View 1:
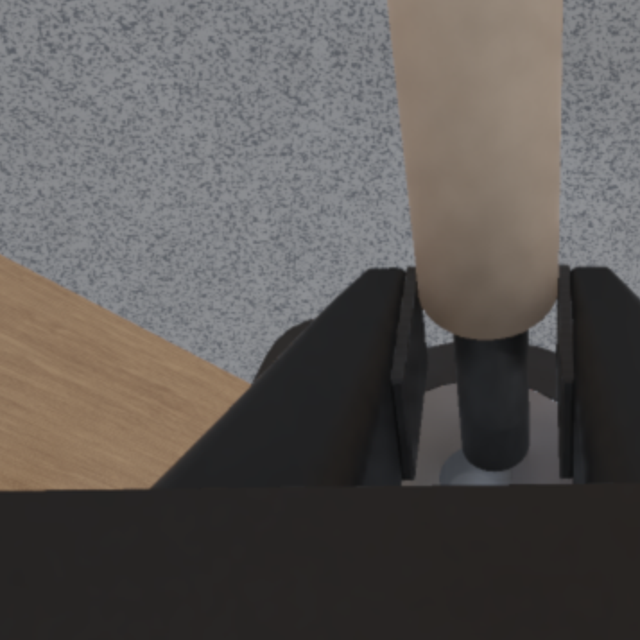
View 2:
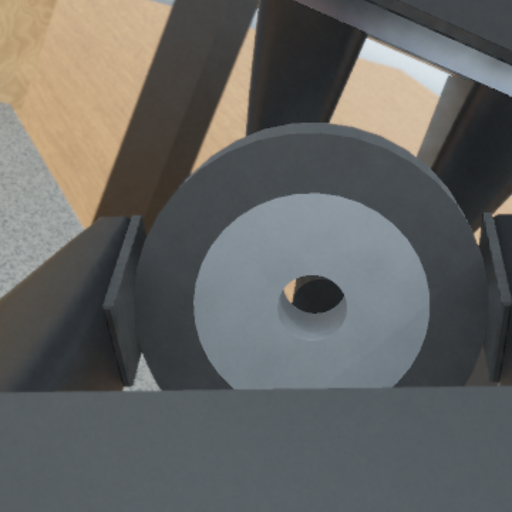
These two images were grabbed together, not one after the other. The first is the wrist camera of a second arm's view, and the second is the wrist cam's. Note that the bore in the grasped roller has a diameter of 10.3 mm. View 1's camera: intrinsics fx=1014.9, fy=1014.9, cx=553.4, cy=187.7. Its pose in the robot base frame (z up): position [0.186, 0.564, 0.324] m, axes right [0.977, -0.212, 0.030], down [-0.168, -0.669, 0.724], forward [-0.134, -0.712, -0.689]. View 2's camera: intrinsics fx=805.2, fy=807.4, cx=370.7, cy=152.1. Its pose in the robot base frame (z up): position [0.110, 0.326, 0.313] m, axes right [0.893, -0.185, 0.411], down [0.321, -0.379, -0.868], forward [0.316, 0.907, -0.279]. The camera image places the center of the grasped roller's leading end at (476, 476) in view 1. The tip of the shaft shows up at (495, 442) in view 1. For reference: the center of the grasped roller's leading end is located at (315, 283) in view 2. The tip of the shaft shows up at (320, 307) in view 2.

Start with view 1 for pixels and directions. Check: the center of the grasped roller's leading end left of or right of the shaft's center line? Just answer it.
left
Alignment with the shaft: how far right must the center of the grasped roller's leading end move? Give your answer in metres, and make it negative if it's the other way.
0.003
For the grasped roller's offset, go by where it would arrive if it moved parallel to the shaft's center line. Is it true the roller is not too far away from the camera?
Yes
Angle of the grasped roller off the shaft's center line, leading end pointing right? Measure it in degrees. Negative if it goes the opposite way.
0.0
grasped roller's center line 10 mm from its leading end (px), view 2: (312, 306)
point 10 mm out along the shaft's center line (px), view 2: (318, 332)
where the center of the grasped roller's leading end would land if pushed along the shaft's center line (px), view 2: (315, 279)
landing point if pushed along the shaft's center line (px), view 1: (475, 467)
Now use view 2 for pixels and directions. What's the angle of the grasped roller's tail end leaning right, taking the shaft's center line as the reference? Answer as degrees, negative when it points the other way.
0.0
